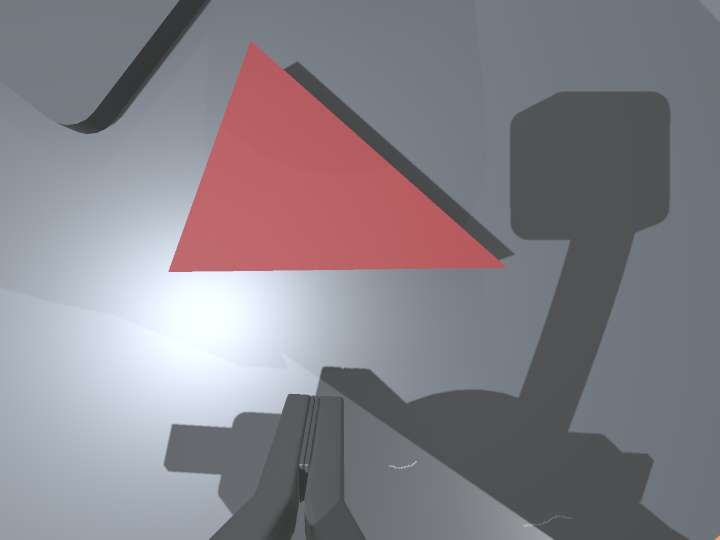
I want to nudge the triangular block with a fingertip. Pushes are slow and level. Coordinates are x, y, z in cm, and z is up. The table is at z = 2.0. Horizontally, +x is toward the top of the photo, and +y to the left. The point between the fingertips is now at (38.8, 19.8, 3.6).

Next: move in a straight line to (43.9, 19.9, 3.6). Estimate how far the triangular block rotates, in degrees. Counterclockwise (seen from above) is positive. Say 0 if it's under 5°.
0
